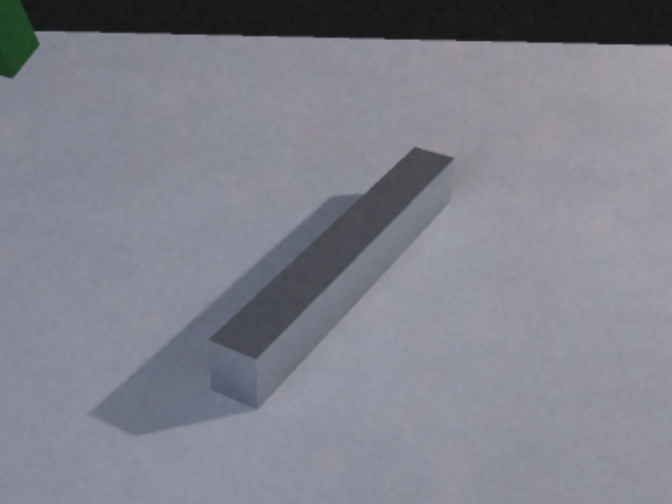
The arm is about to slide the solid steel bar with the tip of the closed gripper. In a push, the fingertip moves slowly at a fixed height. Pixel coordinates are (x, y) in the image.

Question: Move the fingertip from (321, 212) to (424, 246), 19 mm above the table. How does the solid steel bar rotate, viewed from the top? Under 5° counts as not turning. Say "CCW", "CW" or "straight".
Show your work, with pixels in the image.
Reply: In the image, it goes mostly right.
The center of mass is at (346, 261). Projected to the push's height, it's at (346, 253).
The push's line passes above the center of mass.
Pushing right, above the center of mass, turns it clockwise.
Answer: CW
